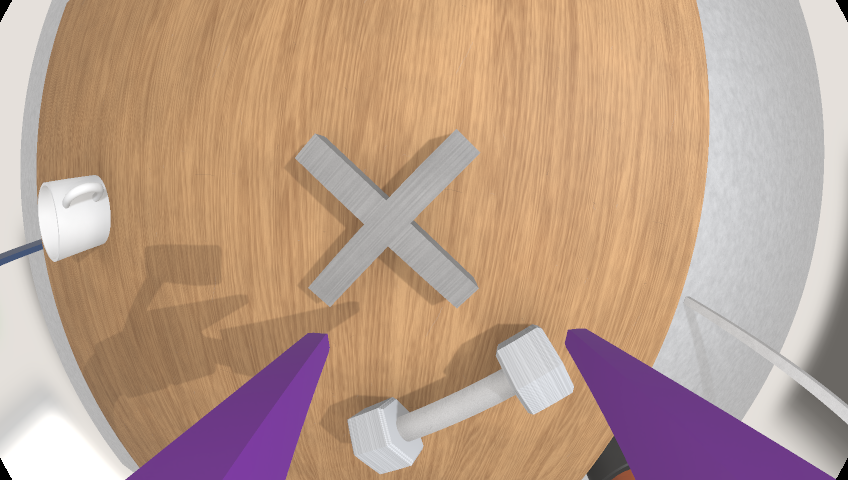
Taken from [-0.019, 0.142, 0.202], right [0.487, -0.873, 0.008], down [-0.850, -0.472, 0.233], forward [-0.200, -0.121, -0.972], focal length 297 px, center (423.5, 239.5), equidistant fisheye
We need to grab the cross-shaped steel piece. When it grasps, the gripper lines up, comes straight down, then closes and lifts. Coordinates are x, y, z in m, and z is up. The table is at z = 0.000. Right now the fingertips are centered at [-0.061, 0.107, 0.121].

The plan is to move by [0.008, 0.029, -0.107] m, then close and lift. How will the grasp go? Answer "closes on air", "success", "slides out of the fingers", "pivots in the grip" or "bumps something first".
success
